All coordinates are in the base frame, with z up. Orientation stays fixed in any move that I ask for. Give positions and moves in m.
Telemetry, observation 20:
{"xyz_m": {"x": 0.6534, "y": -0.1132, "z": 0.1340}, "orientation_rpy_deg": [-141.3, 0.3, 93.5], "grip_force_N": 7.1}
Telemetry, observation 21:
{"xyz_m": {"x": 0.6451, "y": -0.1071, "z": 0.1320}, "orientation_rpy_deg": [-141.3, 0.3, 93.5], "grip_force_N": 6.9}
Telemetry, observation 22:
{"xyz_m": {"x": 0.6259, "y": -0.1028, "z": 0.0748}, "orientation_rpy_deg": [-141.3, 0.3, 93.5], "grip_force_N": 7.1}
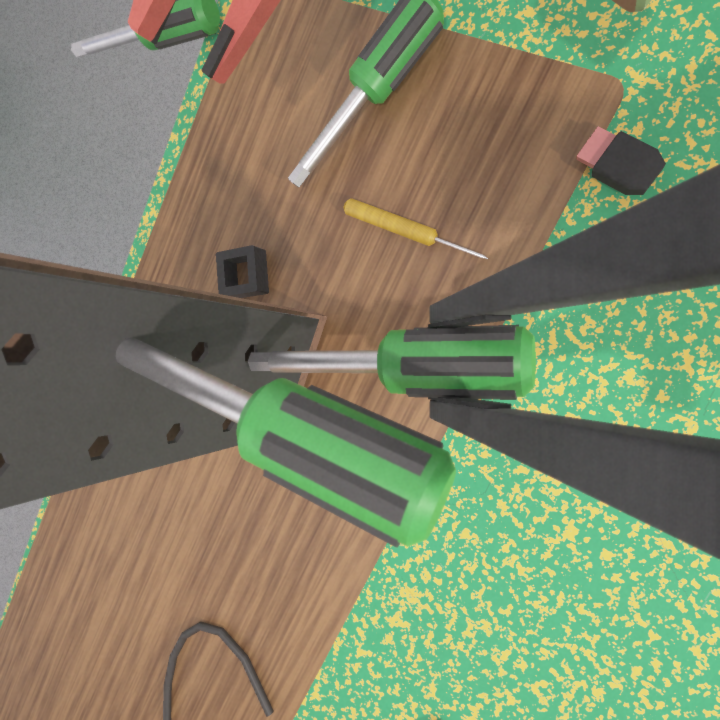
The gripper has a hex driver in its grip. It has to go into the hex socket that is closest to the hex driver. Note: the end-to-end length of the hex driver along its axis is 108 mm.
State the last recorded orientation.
[-141.3, 0.3, 93.5]
